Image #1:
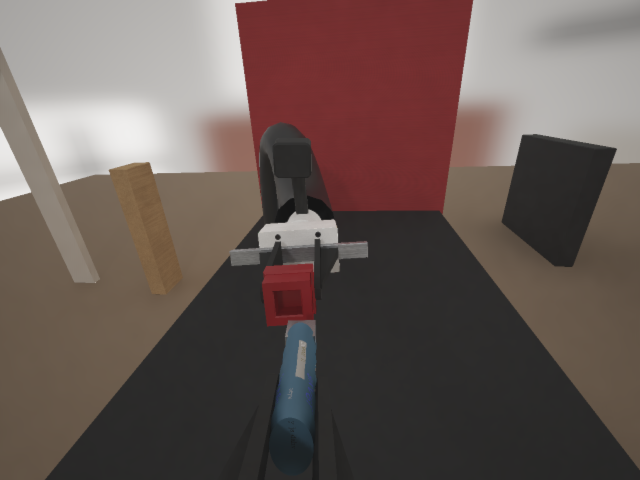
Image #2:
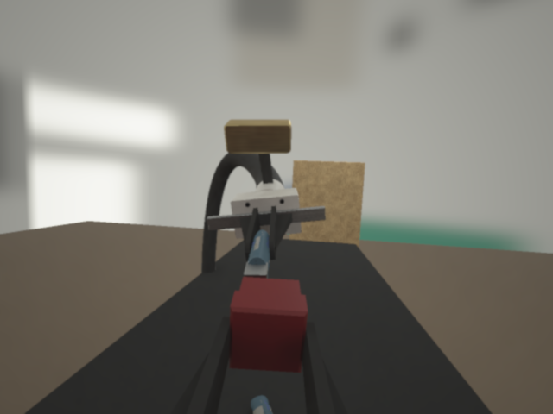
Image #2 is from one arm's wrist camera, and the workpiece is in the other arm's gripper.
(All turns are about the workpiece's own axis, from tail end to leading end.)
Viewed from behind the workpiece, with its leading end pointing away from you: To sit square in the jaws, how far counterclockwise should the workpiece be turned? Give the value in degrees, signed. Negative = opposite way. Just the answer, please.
-7
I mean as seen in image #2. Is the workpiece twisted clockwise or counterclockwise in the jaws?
clockwise
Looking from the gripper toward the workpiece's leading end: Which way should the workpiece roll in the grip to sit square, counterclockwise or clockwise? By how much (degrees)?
7° clockwise
